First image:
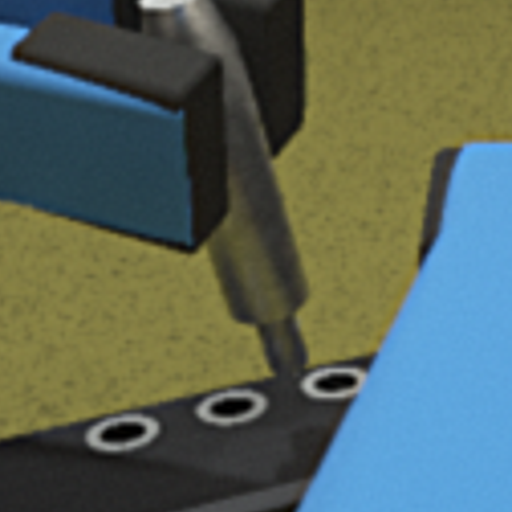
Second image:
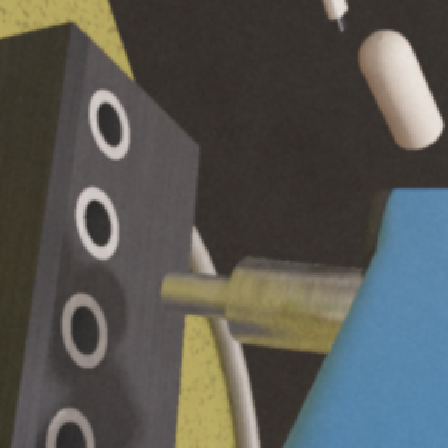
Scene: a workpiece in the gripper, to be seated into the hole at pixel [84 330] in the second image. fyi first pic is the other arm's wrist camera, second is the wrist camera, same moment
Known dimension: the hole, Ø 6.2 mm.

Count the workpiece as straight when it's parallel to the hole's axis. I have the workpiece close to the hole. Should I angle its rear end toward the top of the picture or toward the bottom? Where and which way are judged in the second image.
Top

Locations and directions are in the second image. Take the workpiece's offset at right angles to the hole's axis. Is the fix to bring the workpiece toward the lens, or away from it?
Toward the lens, 8.7 mm.

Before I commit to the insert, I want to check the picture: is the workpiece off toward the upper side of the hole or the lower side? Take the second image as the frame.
It's off toward the upper side in the picture.

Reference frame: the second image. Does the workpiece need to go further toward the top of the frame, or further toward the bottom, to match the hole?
Further toward the bottom

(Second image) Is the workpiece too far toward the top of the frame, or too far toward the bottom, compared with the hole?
Too far toward the top
